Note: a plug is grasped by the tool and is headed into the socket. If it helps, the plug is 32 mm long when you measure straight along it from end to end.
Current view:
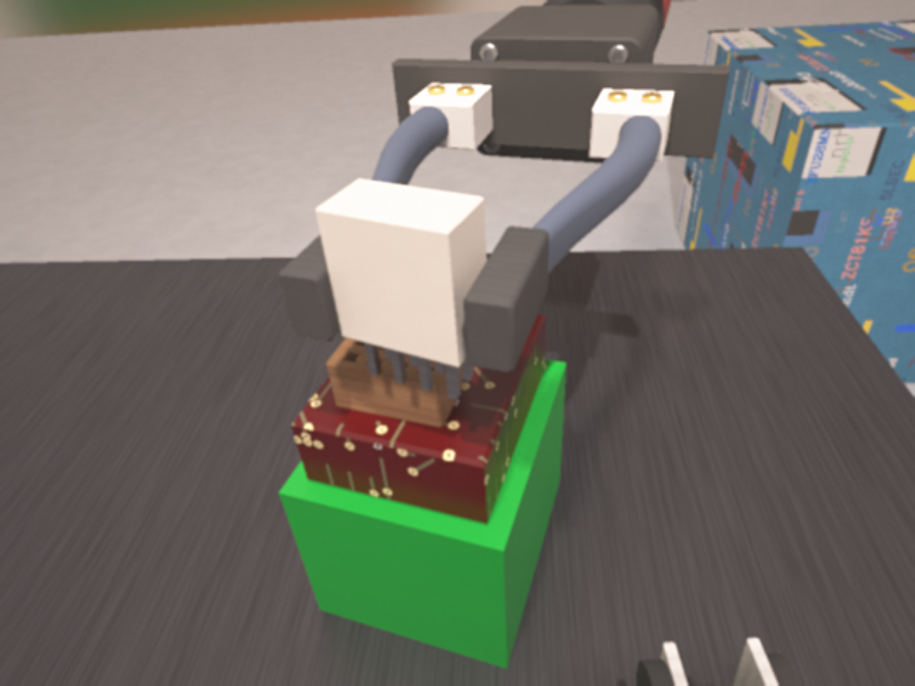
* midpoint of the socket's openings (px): (393, 354)
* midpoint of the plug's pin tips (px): (421, 375)
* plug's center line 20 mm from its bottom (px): (408, 275)
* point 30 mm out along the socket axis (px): (370, 207)
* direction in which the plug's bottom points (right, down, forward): [0.06, 0.80, 0.60]
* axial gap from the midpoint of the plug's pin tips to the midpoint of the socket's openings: 3.0 mm
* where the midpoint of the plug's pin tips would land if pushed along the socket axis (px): (423, 388)
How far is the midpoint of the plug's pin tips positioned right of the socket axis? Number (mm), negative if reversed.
4.4
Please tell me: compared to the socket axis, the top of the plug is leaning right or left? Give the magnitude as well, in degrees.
0.2° left
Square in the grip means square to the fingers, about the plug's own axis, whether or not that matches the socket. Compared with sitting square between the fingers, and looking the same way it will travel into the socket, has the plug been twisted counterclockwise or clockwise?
clockwise
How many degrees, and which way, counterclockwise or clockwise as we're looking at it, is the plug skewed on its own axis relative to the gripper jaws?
7.3 degrees clockwise
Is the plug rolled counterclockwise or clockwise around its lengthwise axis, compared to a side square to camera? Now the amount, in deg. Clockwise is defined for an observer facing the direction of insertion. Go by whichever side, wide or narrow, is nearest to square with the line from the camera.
33.8° clockwise
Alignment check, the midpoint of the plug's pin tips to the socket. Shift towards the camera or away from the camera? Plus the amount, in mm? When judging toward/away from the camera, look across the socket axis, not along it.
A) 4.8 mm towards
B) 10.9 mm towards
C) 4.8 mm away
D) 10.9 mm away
D
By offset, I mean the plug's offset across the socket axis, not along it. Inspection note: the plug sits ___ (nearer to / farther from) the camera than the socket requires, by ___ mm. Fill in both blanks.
Nearer to, 10.9 mm
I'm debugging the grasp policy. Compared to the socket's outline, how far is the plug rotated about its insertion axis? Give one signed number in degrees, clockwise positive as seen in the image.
7.3°
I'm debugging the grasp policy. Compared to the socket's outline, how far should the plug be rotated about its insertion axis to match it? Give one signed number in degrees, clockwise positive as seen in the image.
-7.3°
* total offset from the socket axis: 11.8 mm
